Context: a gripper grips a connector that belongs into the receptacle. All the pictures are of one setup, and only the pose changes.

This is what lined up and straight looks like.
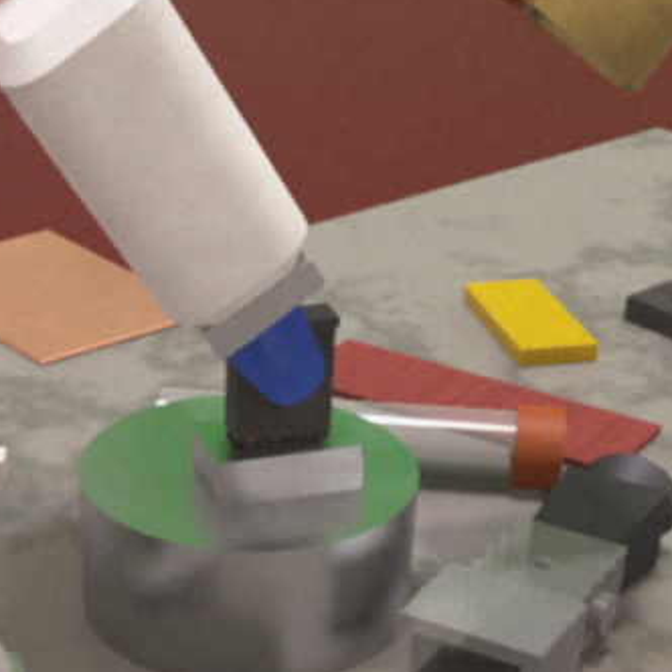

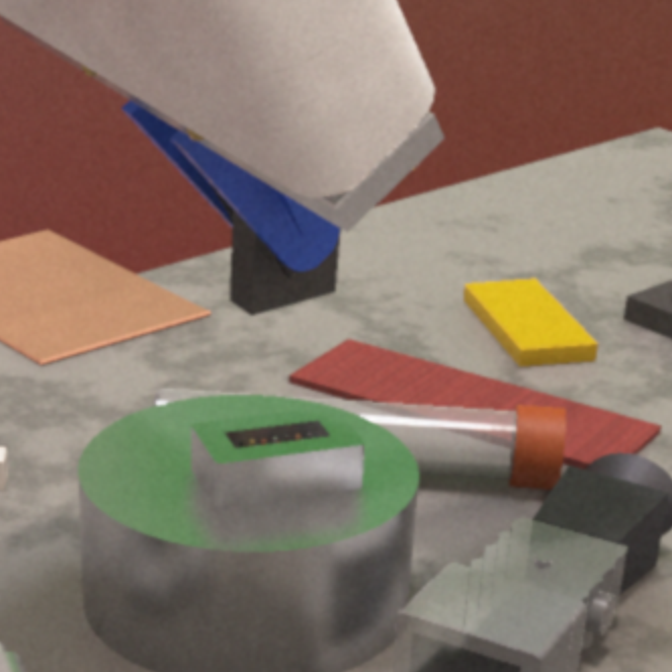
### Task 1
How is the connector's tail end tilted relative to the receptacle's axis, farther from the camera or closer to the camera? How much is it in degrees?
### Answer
Closer, 4°
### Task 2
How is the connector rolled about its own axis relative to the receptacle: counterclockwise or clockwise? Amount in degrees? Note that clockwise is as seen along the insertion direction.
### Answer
Counterclockwise, 17°
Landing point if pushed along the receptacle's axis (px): (278, 434)
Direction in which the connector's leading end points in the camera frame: [-0.04, 0.78, 0.63]

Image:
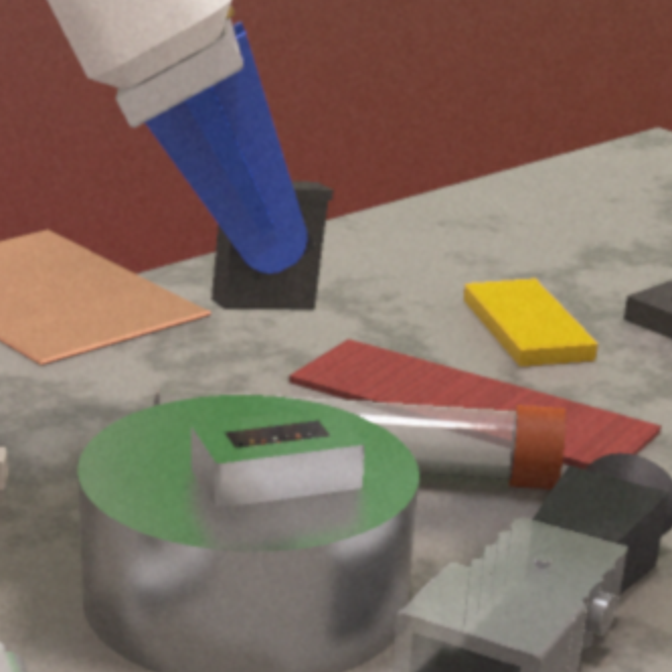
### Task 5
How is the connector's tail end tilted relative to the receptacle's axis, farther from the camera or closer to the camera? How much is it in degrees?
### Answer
Farther, 8°
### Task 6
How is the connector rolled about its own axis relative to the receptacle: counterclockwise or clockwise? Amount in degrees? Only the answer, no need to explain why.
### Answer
Counterclockwise, 3°
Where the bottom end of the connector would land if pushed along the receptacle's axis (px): (260, 397)
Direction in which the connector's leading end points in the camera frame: [-0.10, 0.89, 0.44]

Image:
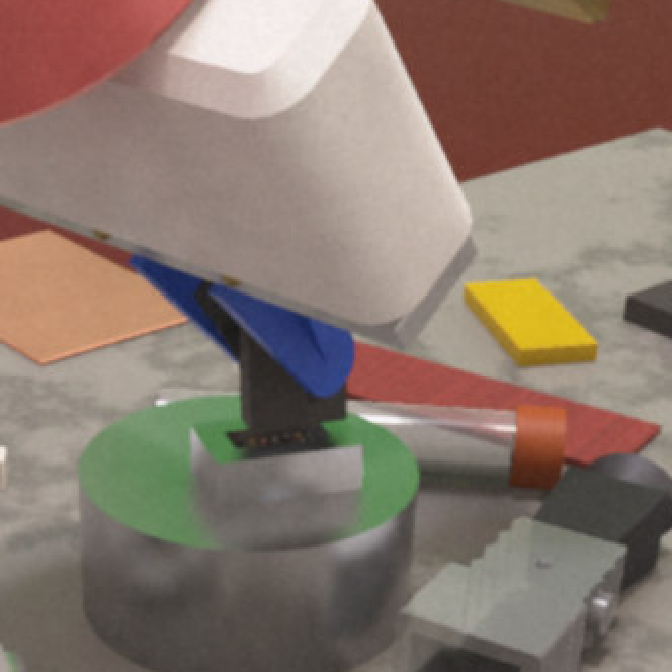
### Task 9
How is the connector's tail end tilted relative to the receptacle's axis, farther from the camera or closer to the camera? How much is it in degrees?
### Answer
Closer, 1°
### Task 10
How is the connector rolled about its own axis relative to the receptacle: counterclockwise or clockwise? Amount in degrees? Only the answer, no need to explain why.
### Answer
Clockwise, 2°
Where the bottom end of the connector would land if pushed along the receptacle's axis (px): (293, 431)
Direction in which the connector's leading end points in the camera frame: [0.03, 0.81, 0.58]

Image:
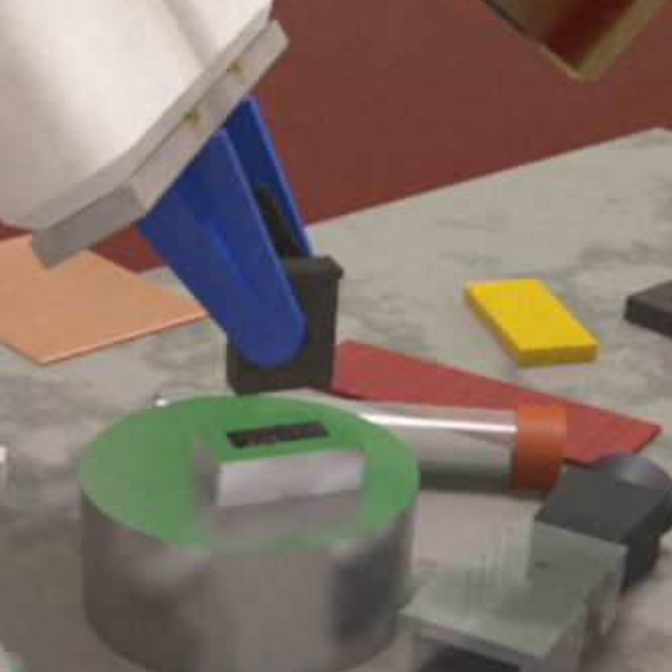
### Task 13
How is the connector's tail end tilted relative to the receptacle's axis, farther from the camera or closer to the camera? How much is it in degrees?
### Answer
0°
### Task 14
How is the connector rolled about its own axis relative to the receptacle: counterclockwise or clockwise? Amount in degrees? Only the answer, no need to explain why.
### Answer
0°
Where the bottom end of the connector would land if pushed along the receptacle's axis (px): (277, 434)
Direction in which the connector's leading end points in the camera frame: [-0.02, 0.82, 0.57]

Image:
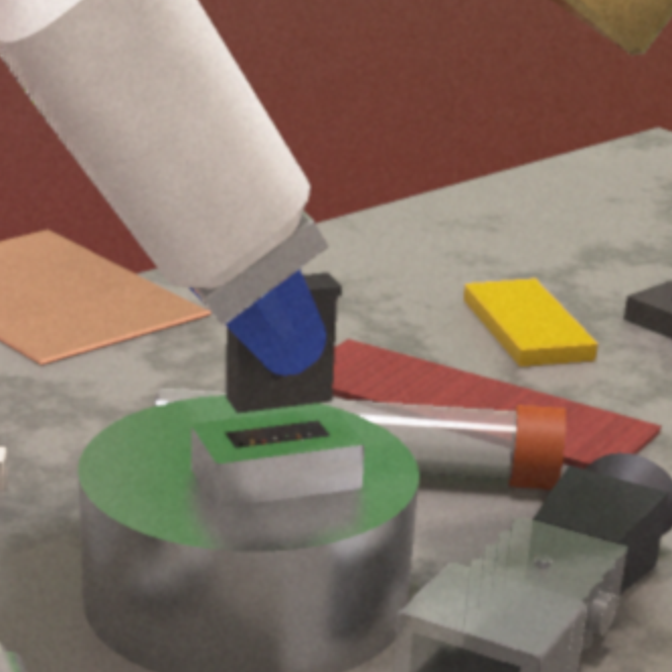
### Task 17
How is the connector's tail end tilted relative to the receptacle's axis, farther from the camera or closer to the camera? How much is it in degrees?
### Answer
0°
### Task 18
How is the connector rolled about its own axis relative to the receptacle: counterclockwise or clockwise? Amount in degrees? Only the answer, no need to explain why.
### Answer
0°
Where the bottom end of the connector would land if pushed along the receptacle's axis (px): (277, 434)
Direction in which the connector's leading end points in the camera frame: [-0.01, 0.82, 0.57]
